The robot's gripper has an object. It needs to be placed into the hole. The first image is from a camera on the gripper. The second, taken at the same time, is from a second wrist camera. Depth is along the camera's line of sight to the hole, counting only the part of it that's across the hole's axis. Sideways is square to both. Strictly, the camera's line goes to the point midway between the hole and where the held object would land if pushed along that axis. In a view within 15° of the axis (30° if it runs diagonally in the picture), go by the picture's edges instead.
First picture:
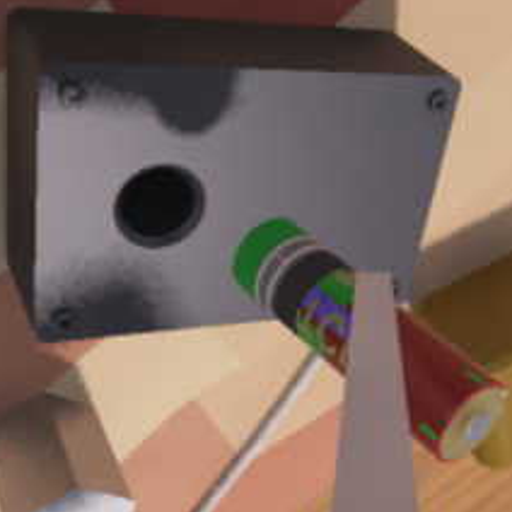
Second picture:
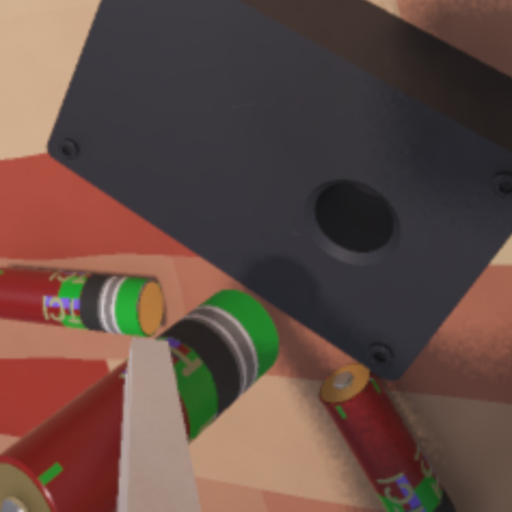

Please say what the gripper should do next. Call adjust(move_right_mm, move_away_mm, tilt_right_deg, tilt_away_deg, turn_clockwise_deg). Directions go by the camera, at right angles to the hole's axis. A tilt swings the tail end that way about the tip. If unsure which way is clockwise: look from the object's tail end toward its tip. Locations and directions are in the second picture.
adjust(8.4, -6.8, 14, 3, 0)
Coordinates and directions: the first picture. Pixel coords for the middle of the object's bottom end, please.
[265, 253]
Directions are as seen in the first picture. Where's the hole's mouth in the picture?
[160, 207]
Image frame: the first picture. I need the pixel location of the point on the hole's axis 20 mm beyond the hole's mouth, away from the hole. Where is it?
[194, 259]
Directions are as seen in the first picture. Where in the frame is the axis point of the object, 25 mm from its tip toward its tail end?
[360, 331]
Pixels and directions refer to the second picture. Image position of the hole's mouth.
[351, 222]
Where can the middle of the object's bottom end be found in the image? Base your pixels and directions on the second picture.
[242, 329]
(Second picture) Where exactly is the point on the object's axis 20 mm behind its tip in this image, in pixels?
[169, 391]
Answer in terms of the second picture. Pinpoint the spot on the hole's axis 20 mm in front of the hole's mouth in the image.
[323, 285]
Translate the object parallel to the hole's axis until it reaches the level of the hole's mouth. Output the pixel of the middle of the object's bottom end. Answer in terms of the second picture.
[298, 226]
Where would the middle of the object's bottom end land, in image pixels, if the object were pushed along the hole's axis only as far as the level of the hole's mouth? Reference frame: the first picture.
[203, 171]
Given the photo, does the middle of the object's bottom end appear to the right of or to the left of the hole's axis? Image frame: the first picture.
right
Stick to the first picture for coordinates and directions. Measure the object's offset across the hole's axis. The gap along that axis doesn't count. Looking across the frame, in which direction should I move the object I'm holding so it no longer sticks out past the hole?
To the left.
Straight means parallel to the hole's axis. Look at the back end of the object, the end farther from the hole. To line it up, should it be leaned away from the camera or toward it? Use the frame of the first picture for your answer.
Toward it
